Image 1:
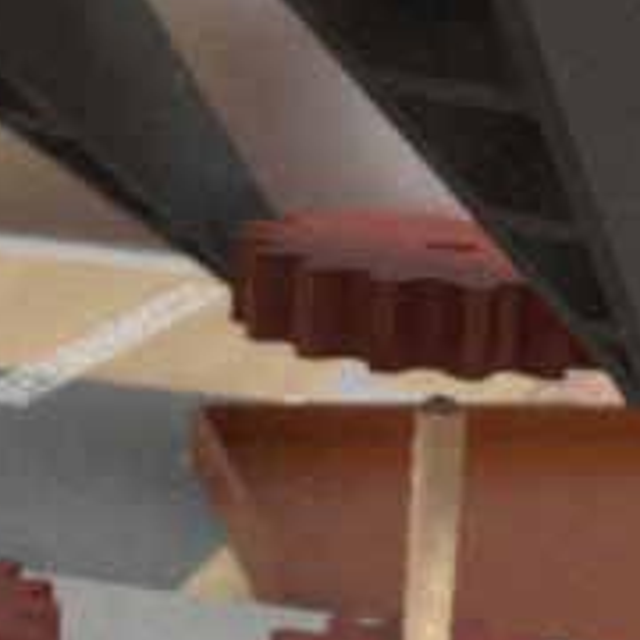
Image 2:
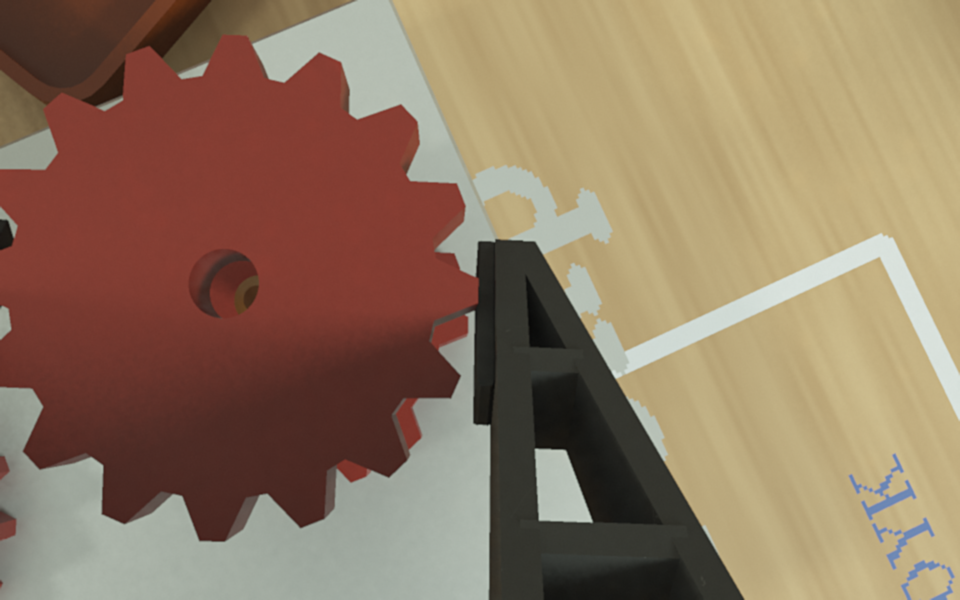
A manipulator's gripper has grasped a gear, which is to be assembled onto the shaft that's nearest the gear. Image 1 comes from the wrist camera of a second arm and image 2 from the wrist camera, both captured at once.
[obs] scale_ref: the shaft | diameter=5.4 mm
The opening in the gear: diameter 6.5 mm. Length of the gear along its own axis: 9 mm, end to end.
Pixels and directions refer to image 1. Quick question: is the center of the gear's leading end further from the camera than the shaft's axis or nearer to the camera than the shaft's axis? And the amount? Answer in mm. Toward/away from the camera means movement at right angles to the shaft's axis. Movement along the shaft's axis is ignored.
0.2 mm further

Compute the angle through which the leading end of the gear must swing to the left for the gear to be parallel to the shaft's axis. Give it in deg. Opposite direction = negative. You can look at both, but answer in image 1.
0.0
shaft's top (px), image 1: (441,398)
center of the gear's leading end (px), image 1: (444,330)
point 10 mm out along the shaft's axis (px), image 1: (447,310)
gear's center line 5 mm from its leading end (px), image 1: (447,286)
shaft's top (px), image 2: (257,299)
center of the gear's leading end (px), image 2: (242,292)
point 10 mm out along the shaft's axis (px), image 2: (240,290)
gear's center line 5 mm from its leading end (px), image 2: (232,288)
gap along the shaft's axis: 7.7 mm
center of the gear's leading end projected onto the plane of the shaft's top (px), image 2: (255,299)
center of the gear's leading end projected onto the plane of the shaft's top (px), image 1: (440,398)

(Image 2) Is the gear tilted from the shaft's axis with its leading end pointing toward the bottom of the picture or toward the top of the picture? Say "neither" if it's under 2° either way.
neither

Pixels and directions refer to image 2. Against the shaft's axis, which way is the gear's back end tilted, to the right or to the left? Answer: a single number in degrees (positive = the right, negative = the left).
-0.1
